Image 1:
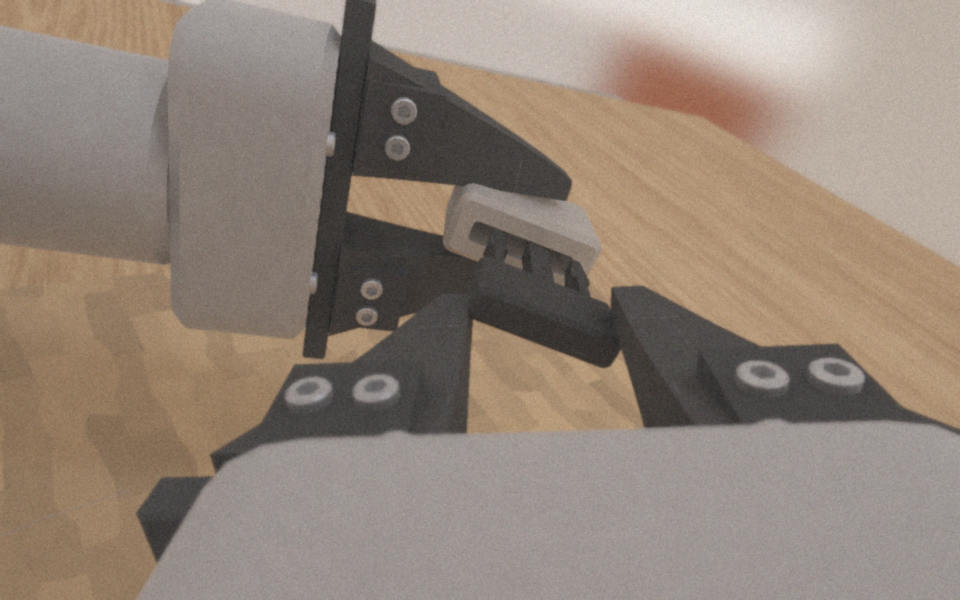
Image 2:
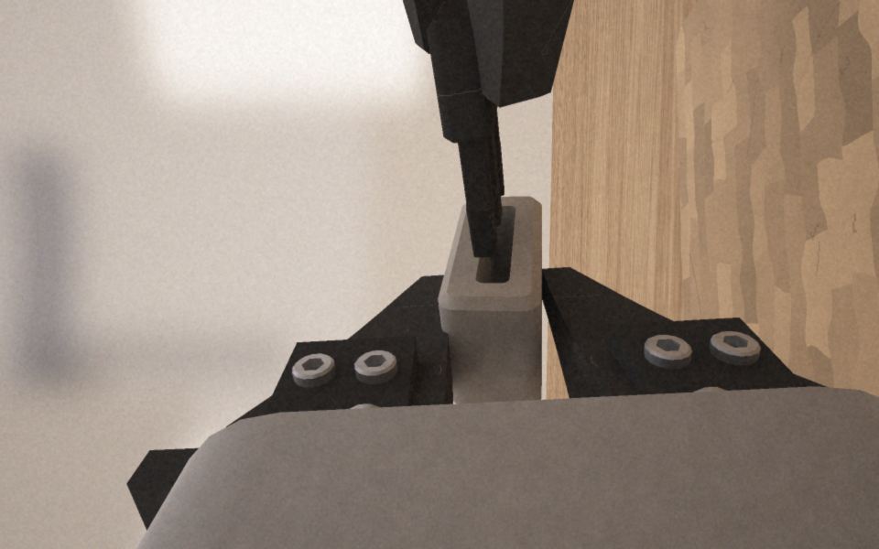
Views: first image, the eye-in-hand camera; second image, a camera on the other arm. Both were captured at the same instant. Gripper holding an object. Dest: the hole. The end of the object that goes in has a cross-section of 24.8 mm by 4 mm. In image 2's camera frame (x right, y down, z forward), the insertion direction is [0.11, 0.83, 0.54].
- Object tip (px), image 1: (534, 252)
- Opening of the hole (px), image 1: (521, 249)
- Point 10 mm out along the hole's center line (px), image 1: (524, 267)
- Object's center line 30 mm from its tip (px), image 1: (543, 312)
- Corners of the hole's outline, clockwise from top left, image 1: (475, 219), (575, 258), (565, 276), (466, 239)
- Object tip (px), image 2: (490, 220)
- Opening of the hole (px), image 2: (497, 240)
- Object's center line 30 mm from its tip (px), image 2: (471, 50)
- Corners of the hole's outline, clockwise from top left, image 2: (488, 206), (516, 205), (509, 283), (474, 282)
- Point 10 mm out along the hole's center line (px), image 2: (494, 189)
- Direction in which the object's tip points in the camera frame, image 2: [0.16, 0.80, 0.58]
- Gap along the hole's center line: 0.26 cm
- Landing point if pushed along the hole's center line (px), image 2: (491, 232)
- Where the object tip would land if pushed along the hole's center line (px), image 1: (533, 248)

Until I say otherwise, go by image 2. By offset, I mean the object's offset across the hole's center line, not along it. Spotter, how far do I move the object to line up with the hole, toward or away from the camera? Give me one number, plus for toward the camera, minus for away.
+2.7 mm

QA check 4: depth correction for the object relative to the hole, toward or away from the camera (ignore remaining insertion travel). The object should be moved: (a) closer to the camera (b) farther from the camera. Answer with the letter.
a

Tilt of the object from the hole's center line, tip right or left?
Right

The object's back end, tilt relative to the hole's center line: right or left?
Left

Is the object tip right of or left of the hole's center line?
Left

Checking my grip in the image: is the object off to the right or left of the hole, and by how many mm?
Left, 1.1 mm

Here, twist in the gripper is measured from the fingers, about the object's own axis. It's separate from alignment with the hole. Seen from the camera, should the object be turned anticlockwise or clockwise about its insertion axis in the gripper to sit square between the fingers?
Anticlockwise

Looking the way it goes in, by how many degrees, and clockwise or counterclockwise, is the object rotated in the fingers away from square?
It's rotated 26.2° clockwise away from square.

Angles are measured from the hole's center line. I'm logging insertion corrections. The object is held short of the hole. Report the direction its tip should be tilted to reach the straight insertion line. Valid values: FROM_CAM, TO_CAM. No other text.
TO_CAM

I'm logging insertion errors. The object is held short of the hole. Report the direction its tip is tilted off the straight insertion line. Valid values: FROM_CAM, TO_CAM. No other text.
FROM_CAM
